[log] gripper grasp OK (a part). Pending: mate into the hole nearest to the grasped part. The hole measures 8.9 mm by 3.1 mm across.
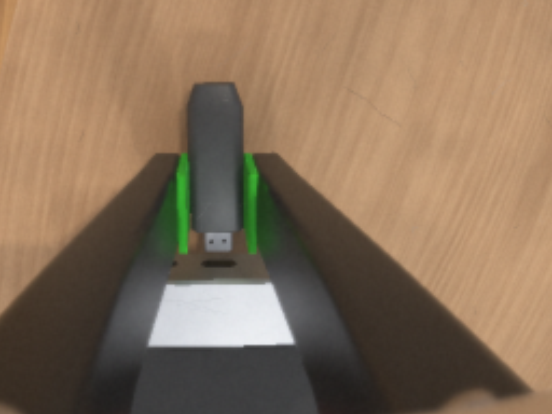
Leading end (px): (218, 249)
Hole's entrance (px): (218, 263)
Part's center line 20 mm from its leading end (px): (216, 184)
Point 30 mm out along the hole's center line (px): (218, 162)
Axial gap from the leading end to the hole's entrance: 4.1 mm
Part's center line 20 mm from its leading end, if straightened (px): (217, 183)
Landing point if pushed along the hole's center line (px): (218, 262)

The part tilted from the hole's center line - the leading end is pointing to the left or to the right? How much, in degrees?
1.1° right

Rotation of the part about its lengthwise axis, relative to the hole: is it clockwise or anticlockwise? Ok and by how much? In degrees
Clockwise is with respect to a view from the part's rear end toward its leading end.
Hard to tell from this view: somewhere between 18.0° clockwise and 17.0° anticlockwise. A closer look or another angle would help.

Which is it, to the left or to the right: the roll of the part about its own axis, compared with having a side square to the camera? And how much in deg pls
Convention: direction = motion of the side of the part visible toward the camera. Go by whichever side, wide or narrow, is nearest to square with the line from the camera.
Hard to tell from this view: probably between 15.0° left and 20.0° right. A closer look or another angle would help.
